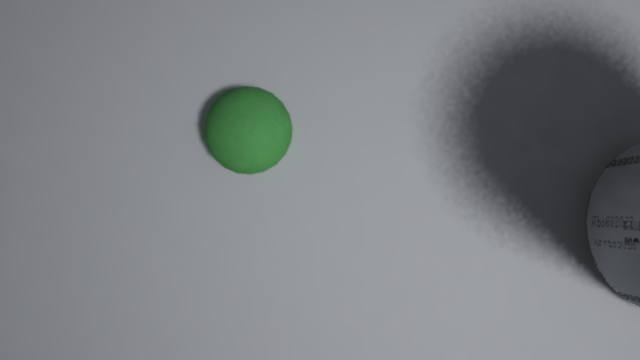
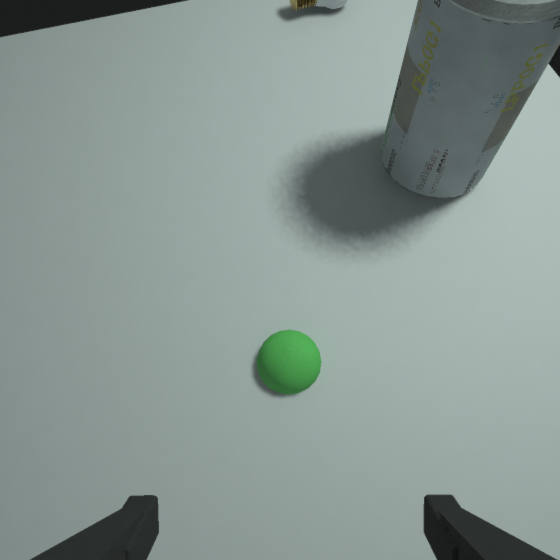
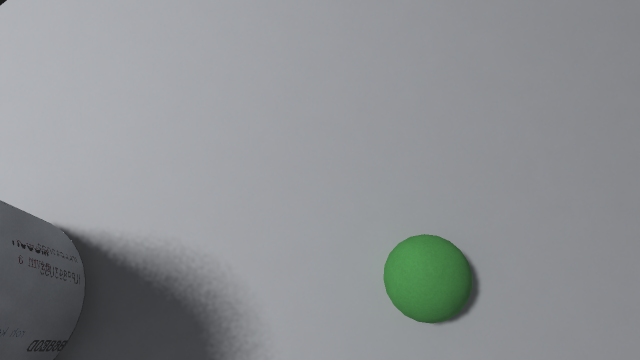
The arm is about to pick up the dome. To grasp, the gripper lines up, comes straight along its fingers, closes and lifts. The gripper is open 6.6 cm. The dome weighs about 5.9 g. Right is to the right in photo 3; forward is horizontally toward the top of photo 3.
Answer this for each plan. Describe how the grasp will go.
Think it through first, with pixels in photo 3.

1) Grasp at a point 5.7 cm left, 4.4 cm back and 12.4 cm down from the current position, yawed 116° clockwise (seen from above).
Open fingertips: (337, 303) and (486, 268)
Their height above the table: -1.7 cm
Way in: a finger hits the table at (345, 341).
Answer: A finger hits the table on the way in.
